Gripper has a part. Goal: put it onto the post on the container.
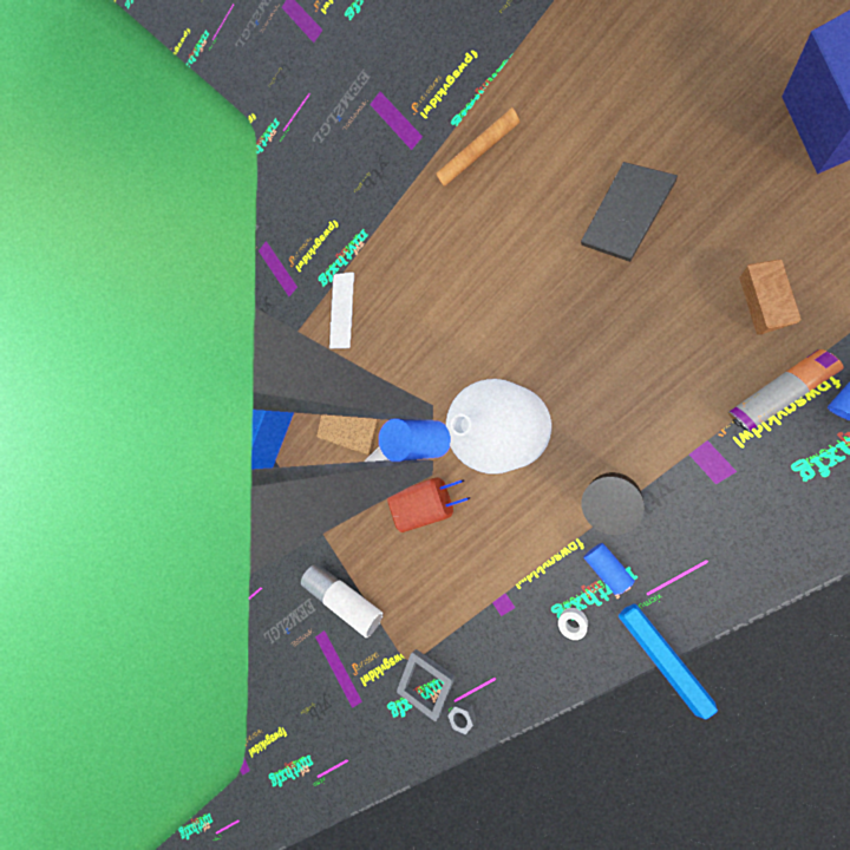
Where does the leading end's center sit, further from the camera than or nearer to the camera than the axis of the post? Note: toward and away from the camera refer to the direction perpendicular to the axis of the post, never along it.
Nearer

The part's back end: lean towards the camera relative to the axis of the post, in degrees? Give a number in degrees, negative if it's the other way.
-7

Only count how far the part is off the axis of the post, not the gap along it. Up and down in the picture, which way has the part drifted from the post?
Down

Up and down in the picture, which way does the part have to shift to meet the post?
Up
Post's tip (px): (460, 424)
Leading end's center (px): (435, 439)
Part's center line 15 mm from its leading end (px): (414, 439)
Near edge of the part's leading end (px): (451, 439)
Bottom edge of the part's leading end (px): (435, 457)
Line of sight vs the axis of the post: 21°
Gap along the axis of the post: 42.7 mm
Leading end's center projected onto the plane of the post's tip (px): (471, 437)
